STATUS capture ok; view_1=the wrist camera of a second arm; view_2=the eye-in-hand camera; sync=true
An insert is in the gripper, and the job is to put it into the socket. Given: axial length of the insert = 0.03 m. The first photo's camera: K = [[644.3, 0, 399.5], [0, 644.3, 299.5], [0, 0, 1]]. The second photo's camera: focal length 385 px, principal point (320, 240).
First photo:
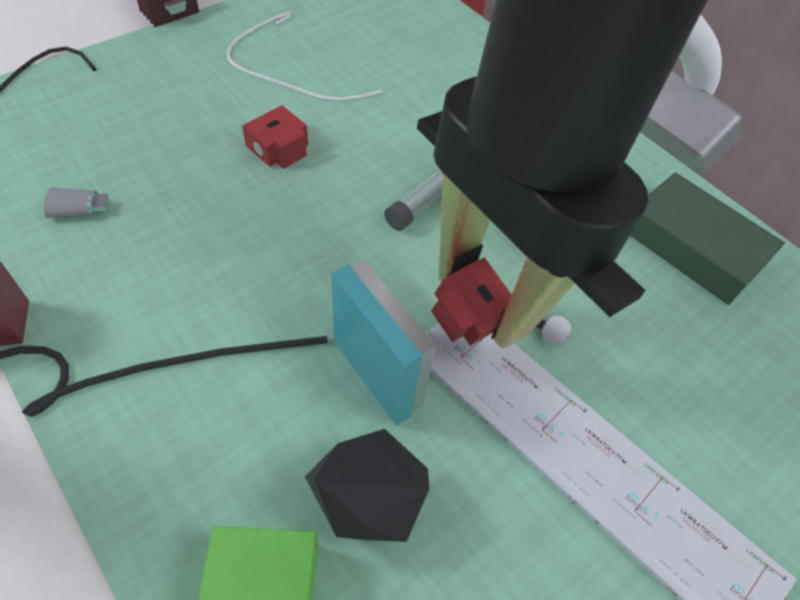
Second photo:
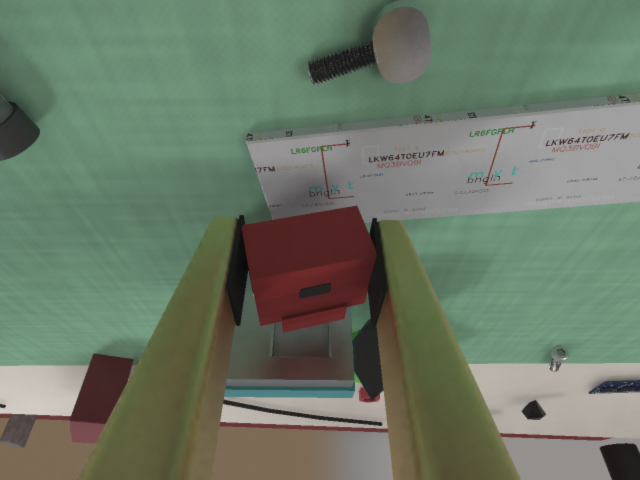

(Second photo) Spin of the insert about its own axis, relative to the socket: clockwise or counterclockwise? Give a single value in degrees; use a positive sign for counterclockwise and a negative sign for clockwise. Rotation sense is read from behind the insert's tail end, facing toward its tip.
14

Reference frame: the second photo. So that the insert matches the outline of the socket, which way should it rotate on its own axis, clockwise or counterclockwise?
clockwise

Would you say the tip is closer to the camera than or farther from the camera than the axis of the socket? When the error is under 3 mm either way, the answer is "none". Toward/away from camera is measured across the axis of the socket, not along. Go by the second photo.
none

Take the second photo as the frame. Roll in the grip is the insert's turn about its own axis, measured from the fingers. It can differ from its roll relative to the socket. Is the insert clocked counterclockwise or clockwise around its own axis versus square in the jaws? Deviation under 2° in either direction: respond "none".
counterclockwise

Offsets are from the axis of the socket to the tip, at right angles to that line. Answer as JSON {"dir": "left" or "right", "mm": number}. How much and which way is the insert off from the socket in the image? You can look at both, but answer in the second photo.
{"dir": "right", "mm": 1.7}

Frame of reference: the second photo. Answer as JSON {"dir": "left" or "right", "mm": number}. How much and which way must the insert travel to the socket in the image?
{"dir": "left", "mm": 1.7}
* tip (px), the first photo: (446, 319)
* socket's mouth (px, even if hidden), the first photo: (407, 337)
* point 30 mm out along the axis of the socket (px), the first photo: (461, 306)
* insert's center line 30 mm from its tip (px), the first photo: (496, 290)
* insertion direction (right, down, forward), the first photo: [-0.81, 0.45, -0.37]
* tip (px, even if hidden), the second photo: (306, 299)
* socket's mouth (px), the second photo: (301, 328)
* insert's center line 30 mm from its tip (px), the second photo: (308, 241)
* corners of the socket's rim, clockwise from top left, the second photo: (275, 303), (328, 304), (329, 355), (271, 355)
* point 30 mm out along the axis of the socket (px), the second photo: (301, 284)
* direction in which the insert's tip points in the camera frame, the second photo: [-0.04, 0.60, 0.80]
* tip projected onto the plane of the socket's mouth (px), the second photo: (306, 327)
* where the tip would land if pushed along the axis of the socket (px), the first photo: (409, 340)

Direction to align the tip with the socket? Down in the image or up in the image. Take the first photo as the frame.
up

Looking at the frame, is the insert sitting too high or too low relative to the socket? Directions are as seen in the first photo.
Too low
